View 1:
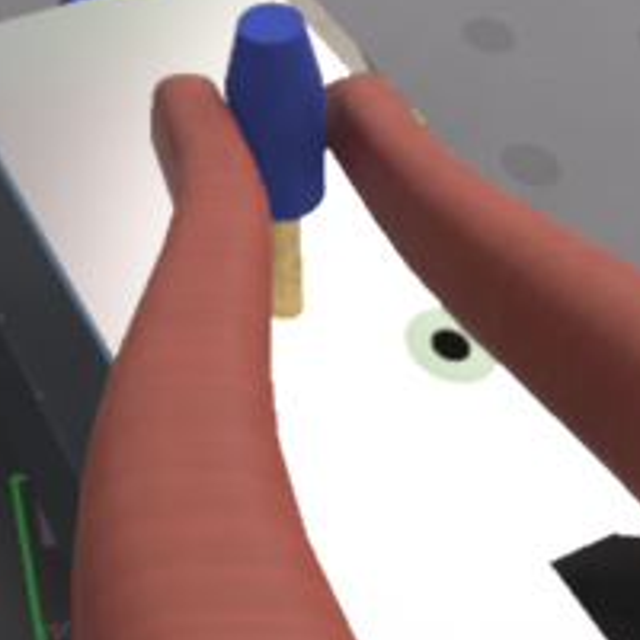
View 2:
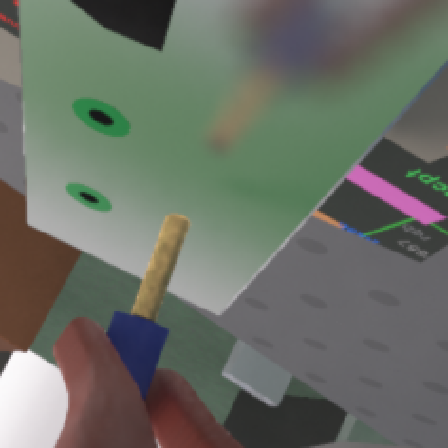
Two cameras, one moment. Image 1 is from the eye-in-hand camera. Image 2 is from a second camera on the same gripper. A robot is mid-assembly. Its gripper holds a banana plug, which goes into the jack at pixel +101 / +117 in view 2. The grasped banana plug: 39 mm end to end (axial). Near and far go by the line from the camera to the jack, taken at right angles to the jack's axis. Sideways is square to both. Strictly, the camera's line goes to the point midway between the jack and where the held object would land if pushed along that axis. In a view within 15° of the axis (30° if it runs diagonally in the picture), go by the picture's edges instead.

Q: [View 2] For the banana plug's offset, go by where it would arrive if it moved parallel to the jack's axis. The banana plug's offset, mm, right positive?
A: 18.3 mm

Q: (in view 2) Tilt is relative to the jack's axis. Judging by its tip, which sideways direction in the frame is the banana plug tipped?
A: Left

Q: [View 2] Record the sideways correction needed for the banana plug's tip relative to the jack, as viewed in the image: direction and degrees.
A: Right, 7.9°

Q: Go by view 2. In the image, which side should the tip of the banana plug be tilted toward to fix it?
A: Right

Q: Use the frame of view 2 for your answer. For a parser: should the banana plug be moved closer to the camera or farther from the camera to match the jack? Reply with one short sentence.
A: It should be moved closer to the camera.

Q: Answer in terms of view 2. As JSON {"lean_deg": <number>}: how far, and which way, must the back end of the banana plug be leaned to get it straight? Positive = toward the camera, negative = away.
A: {"lean_deg": 7.7}

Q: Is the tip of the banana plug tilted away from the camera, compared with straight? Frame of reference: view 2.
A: No
